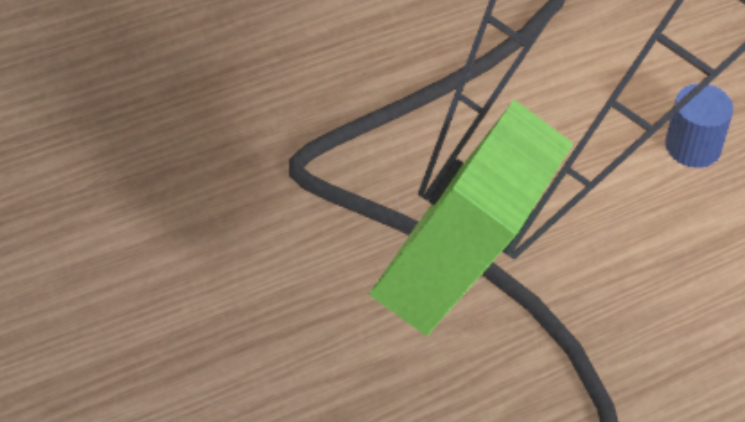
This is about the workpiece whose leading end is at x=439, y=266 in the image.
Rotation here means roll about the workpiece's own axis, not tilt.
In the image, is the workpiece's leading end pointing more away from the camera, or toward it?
Toward
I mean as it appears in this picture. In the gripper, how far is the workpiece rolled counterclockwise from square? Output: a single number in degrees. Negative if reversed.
-3
